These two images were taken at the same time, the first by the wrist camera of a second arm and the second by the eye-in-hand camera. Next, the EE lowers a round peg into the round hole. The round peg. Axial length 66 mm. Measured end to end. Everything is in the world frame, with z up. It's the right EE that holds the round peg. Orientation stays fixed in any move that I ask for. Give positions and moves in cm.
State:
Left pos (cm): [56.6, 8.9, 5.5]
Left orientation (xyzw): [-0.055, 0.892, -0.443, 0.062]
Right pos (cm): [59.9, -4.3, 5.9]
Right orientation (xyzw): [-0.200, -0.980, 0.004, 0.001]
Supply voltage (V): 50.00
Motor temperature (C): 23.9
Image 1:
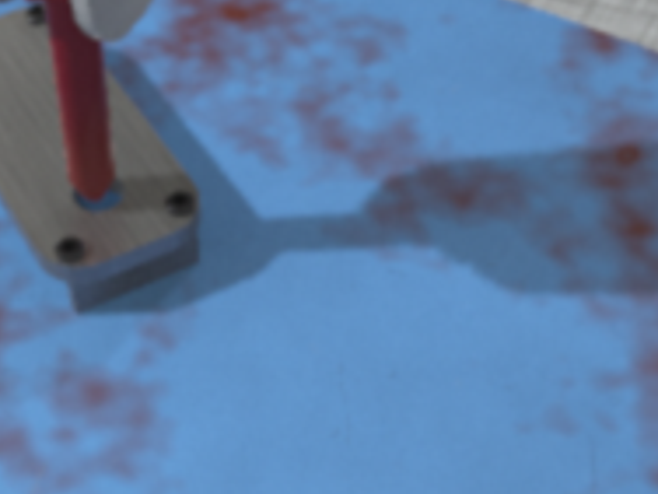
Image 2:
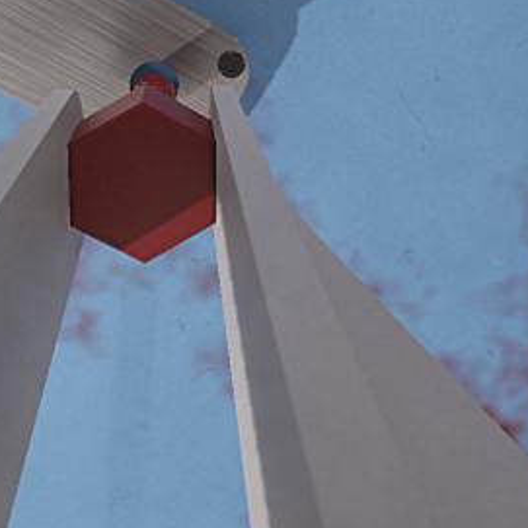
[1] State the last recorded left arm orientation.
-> [-0.055, 0.892, -0.443, 0.062]
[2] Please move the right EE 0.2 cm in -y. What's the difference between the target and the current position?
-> [0.0, -0.2, 0.0]
